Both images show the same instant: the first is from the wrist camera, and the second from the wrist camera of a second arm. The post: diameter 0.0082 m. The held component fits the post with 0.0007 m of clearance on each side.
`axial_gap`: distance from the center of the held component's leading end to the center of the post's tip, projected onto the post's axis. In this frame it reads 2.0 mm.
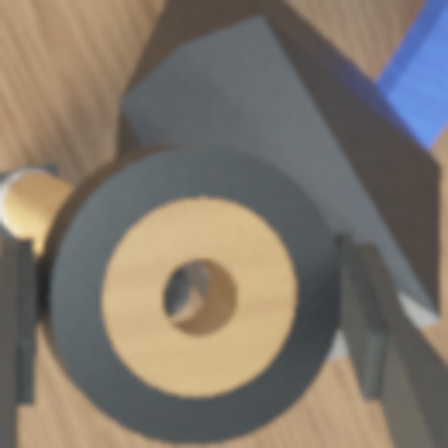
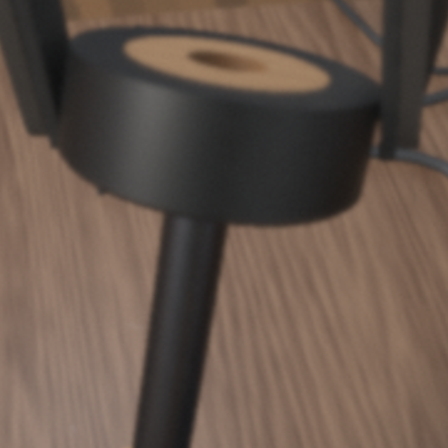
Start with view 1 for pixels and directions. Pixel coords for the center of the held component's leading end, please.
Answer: (172, 285)
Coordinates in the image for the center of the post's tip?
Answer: (164, 291)
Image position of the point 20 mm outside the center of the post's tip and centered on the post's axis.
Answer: (204, 318)
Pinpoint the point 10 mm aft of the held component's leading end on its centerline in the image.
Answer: (193, 294)
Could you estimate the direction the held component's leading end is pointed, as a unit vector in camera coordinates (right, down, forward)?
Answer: [-0.18, -0.11, 0.98]
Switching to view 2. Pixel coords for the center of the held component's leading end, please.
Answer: (209, 168)
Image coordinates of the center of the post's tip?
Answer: (200, 185)
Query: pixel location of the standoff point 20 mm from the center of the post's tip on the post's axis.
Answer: (223, 22)
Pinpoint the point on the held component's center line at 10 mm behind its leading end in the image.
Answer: (223, 88)
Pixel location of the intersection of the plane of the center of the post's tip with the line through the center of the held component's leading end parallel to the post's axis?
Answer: (207, 183)
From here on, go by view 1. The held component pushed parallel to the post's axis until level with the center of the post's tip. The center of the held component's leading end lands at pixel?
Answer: (168, 283)
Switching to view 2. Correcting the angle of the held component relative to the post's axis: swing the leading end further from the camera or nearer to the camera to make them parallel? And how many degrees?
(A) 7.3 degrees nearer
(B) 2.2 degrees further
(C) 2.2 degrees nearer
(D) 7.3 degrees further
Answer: B
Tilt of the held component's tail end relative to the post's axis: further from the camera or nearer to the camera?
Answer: Further
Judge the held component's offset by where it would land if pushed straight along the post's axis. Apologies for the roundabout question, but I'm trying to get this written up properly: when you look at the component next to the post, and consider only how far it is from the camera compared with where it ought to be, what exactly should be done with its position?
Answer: Move it closer to the camera
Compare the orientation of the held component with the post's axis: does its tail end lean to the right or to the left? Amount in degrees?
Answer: Right, 1.2 degrees
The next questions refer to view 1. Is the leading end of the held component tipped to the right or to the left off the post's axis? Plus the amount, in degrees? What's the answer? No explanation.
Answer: Left, 0.9 degrees
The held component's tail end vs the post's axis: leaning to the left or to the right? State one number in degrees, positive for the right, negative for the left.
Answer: 0.9
